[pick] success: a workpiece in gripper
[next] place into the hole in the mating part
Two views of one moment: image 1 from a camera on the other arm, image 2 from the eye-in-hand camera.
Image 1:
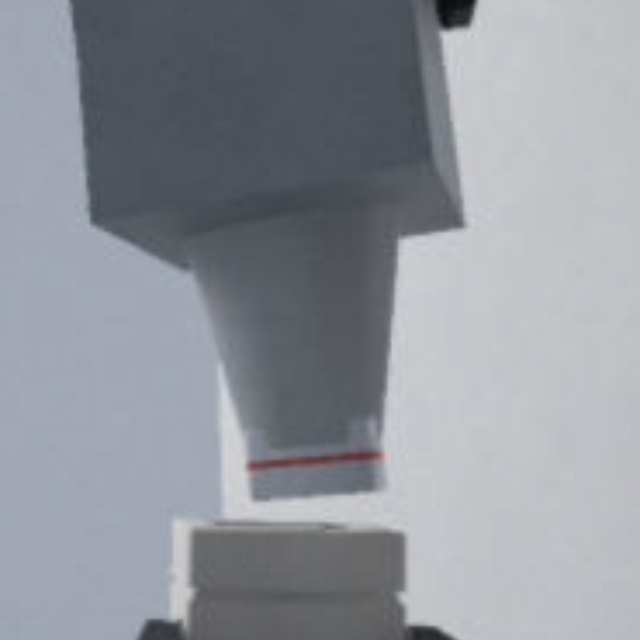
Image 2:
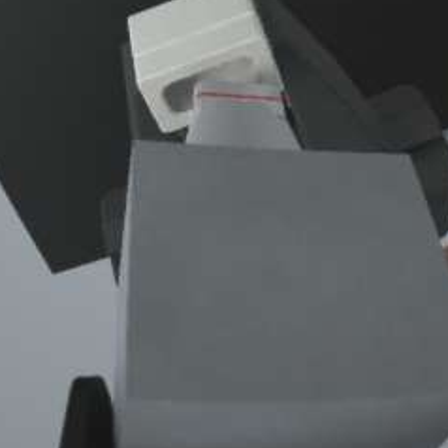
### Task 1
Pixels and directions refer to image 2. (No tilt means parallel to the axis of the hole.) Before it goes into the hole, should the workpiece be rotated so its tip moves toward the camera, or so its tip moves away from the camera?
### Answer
It should be rotated so its tip moves toward the camera.
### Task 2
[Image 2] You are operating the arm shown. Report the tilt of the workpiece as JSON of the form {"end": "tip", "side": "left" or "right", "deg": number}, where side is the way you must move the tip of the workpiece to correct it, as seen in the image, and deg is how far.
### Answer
{"end": "tip", "side": "left", "deg": 6}
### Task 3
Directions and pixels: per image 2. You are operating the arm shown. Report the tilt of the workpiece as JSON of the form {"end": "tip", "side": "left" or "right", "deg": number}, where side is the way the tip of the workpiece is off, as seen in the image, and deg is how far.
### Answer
{"end": "tip", "side": "right", "deg": 6}
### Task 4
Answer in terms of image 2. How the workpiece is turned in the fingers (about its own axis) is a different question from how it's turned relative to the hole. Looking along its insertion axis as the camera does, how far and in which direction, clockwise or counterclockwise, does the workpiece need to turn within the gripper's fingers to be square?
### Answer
It needs to turn 17° counterclockwise in the fingers.
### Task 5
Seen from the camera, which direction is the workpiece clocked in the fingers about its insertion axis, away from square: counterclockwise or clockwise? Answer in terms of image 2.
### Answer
clockwise
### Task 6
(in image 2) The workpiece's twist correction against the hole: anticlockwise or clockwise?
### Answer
The twist correction is anticlockwise.
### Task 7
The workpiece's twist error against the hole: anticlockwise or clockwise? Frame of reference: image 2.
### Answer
The twist error is clockwise.
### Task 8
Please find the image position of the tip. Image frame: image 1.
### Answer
(318,496)
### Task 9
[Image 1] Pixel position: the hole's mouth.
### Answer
(284,524)
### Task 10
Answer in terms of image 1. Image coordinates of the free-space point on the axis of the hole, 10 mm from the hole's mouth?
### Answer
(285,447)
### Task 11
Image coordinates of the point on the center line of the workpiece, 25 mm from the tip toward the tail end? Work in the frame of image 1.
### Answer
(298,308)
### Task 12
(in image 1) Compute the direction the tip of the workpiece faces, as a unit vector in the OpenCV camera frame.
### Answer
[0.08, 0.98, -0.16]
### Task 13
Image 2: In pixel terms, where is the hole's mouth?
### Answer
(212,87)
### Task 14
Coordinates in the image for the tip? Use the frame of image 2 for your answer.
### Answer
(236,94)
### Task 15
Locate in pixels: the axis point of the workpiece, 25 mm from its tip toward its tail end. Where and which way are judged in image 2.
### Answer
(247,183)
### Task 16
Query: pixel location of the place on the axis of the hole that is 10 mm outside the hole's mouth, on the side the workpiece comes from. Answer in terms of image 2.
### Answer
(221,120)
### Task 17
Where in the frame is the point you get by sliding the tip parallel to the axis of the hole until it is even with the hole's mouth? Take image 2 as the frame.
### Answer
(232,82)
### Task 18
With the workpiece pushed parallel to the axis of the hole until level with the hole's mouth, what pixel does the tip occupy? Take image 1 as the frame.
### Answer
(318,525)
